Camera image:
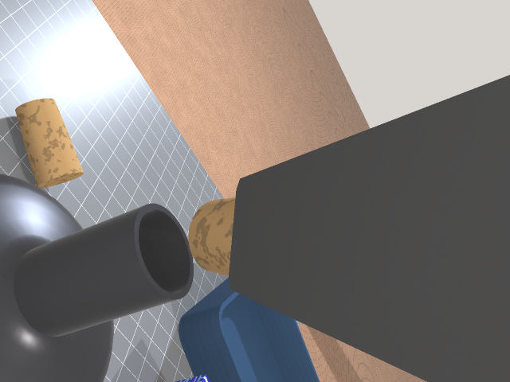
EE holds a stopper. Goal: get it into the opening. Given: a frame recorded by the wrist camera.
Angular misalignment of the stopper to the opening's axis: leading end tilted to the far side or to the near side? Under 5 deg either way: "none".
far side
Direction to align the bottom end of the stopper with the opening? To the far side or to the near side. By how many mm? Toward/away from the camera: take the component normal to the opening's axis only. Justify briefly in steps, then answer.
Leading end at (218, 236), opening at (165, 250)
Gap along the axis ≈ 10.3 mm
Pushed straight in, it lands at (178, 250)
Its miss has a component of 12.4 px to the far side
Scale that way ≈ 2.41 px/mm
Offset = 12.4 / 2.41 = 5.1 mm
So: 5.1 mm to the near side
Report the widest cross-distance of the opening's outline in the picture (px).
86
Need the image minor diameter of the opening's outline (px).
46
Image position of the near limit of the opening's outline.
(142, 258)
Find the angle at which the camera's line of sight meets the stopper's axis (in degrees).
37
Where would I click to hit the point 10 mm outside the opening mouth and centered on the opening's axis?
(205, 236)
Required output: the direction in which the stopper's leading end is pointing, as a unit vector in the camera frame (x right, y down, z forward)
[-0.65, 0.03, 0.76]
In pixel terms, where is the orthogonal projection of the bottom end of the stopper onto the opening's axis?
(207, 236)
